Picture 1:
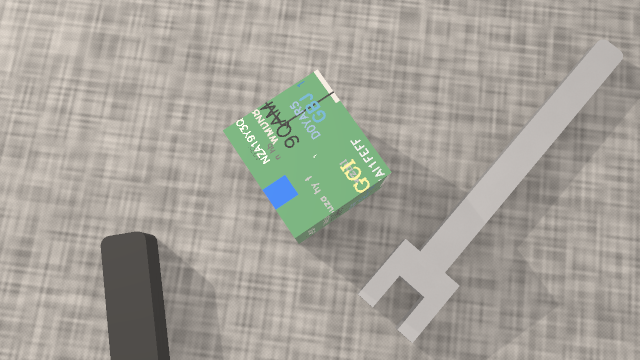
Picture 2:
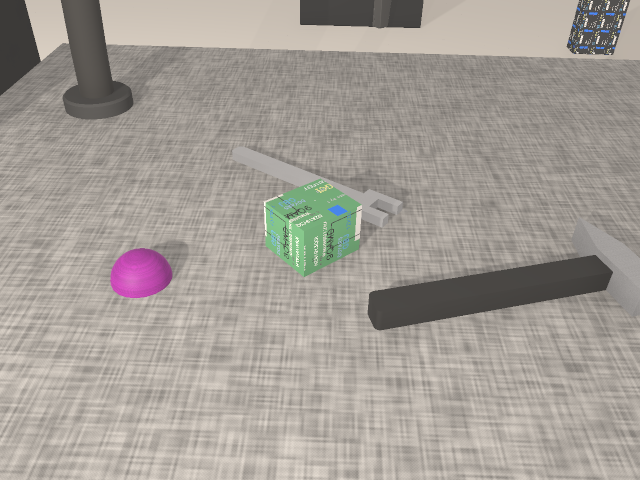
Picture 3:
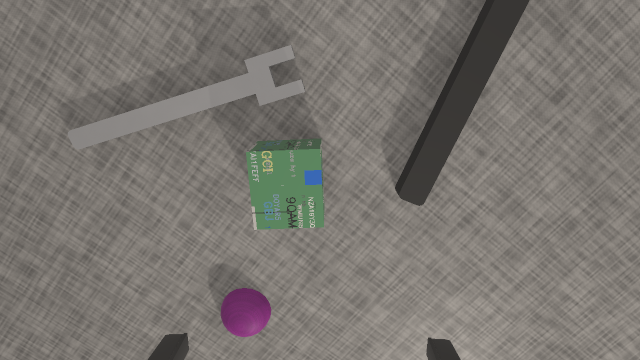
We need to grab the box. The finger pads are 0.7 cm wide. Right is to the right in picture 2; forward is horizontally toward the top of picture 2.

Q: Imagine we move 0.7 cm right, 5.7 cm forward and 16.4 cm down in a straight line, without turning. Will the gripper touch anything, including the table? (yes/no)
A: no
